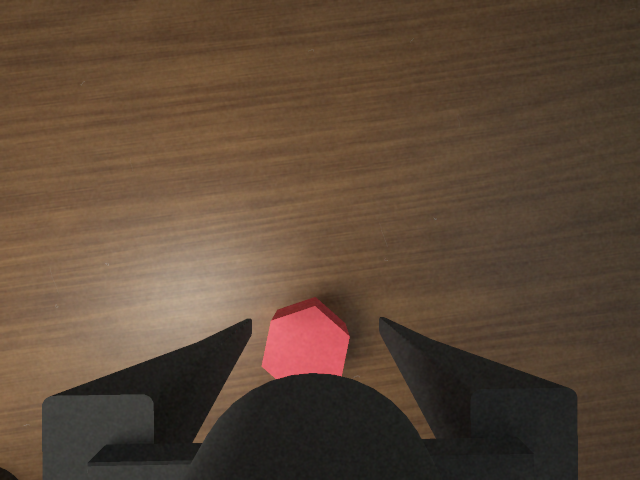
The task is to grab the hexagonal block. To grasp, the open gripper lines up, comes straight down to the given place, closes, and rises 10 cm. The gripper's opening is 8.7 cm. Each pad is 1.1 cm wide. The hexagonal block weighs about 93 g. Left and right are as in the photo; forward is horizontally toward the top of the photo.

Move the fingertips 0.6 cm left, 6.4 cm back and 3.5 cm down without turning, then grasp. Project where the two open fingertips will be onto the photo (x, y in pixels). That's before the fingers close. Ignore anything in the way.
(256, 388) and (360, 386)

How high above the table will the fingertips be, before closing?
1.9 cm

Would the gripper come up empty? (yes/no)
yes
